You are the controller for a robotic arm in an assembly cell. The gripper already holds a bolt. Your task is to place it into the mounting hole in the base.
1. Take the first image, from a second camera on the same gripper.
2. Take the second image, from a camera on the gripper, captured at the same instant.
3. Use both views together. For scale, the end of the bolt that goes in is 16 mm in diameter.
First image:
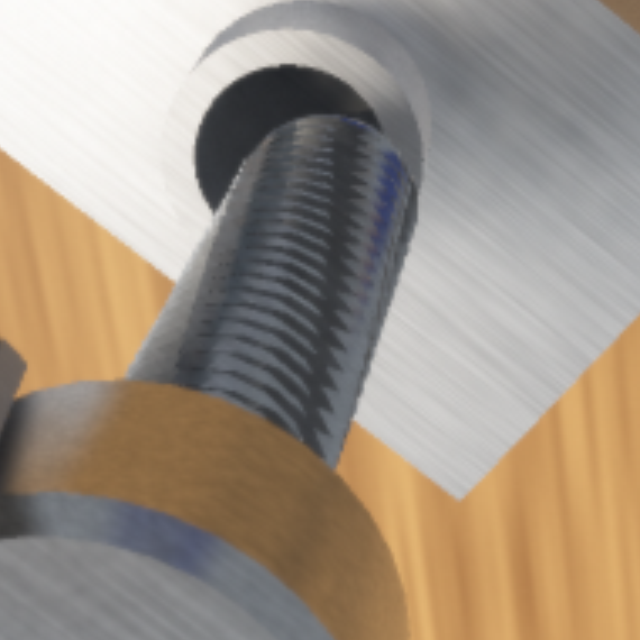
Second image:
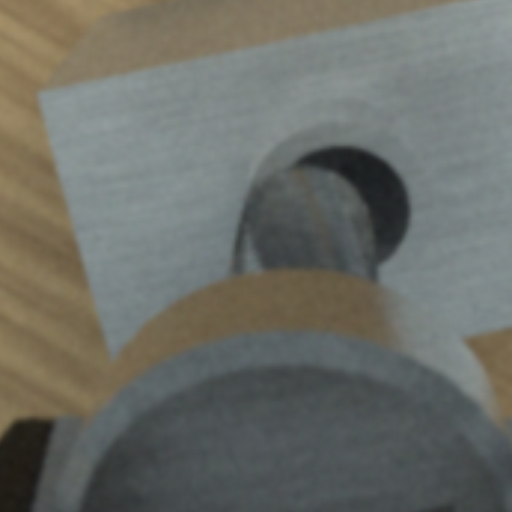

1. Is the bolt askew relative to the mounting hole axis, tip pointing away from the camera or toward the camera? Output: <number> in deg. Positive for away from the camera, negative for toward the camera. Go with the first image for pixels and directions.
-4
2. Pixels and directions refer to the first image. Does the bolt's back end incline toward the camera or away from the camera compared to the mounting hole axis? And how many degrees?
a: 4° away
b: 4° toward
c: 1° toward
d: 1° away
a
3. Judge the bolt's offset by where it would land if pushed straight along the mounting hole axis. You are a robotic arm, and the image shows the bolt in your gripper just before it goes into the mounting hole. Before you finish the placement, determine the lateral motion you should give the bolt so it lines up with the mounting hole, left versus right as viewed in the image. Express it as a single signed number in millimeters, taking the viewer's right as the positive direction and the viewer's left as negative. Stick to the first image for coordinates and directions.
-4 mm
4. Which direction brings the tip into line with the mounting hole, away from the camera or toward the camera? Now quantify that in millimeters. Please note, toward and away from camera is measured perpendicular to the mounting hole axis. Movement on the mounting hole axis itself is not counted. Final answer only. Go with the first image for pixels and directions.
1 mm toward
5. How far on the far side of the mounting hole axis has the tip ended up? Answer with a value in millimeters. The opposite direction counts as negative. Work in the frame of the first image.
+1
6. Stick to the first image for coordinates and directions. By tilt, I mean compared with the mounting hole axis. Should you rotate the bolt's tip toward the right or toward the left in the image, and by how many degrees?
Toward the left, 2°
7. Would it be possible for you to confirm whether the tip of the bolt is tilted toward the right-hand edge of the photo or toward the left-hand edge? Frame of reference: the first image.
It is tilted toward the right-hand edge.
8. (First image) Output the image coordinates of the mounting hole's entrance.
[290, 161]
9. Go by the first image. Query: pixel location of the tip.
[328, 197]
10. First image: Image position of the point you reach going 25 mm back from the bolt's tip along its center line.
[277, 314]
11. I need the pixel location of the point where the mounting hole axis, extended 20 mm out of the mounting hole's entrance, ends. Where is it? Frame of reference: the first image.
[259, 233]
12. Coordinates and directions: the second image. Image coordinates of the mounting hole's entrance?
[340, 212]
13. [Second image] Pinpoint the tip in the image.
[304, 225]
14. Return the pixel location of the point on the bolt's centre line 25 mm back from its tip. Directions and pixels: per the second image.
[302, 288]
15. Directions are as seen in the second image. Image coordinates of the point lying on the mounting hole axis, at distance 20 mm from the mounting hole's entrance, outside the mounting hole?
[345, 273]
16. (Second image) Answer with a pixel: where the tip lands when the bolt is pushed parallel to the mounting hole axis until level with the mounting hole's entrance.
[304, 221]
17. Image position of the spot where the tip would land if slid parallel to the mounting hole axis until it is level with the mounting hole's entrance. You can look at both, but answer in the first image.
[330, 191]
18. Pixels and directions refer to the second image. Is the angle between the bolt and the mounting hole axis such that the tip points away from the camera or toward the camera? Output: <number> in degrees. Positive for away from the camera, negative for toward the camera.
+4
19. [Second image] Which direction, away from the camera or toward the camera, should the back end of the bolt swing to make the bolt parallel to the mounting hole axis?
Away
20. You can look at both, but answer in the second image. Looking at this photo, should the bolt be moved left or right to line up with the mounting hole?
It should be moved right.
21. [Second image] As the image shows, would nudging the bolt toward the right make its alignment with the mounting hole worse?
No
